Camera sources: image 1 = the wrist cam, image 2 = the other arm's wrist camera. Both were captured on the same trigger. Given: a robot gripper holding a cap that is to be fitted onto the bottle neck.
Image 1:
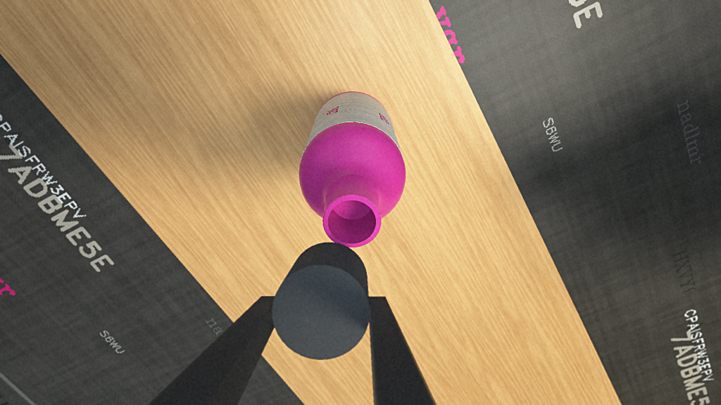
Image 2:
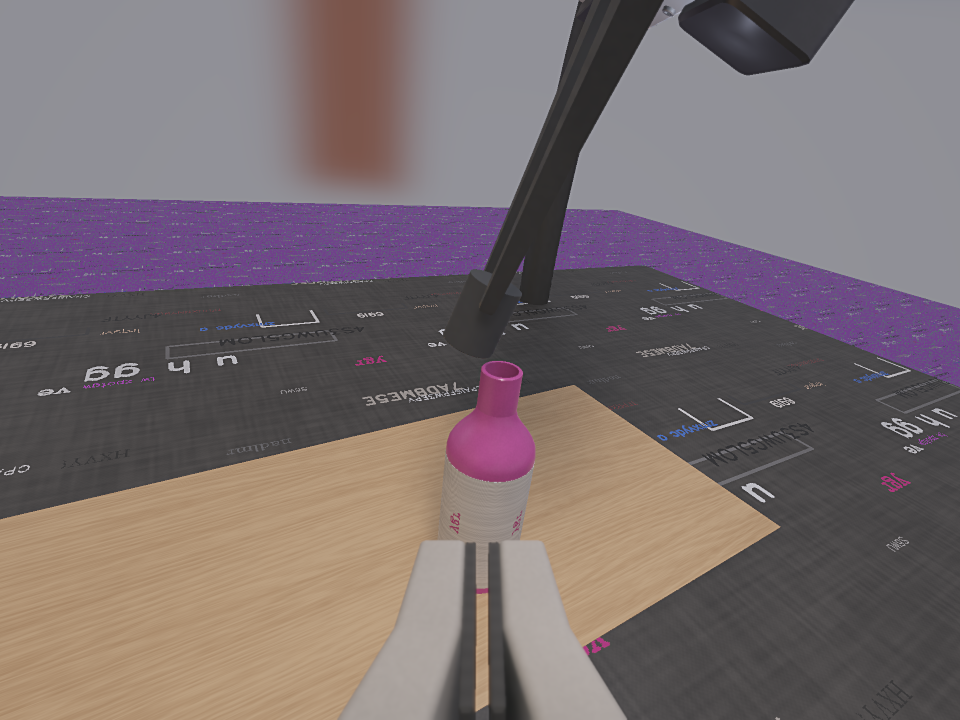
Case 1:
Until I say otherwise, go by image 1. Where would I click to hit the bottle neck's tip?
[351, 222]
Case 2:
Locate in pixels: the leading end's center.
[329, 279]
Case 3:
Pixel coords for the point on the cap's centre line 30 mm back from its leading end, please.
[321, 311]
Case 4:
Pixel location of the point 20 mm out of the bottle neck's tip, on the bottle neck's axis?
[351, 253]
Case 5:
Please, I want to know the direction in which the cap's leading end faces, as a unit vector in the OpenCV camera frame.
[0.00, -0.09, 1.00]
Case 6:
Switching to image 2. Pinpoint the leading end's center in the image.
[467, 343]
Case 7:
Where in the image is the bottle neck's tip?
[502, 369]
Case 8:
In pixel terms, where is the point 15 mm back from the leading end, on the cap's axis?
[481, 315]
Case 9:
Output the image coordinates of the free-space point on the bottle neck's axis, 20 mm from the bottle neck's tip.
[507, 328]
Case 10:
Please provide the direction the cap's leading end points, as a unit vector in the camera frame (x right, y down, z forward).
[-0.41, 0.82, 0.39]
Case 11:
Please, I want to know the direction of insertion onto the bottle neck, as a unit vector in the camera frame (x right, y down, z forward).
[-0.11, 0.89, 0.45]
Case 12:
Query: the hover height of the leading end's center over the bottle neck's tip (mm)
8.1 mm
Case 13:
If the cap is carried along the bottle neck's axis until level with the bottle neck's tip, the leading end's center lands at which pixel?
[466, 359]
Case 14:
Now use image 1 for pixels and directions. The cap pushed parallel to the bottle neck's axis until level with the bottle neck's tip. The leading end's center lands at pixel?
[330, 266]
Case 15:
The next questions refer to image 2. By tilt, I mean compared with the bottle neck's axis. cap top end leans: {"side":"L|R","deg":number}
{"side":"R","deg":17.7}
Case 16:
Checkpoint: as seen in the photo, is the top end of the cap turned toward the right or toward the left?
right
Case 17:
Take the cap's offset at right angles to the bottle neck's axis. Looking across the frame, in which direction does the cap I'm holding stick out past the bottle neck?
To the left.
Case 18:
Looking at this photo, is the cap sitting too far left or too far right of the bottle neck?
It's sitting too far left.
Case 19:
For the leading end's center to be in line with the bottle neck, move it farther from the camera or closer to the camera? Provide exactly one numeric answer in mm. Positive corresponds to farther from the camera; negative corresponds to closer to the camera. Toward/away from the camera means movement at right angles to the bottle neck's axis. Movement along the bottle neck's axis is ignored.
-5.9
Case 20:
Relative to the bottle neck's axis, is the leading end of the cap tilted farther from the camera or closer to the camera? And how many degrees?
closer, 2.2°
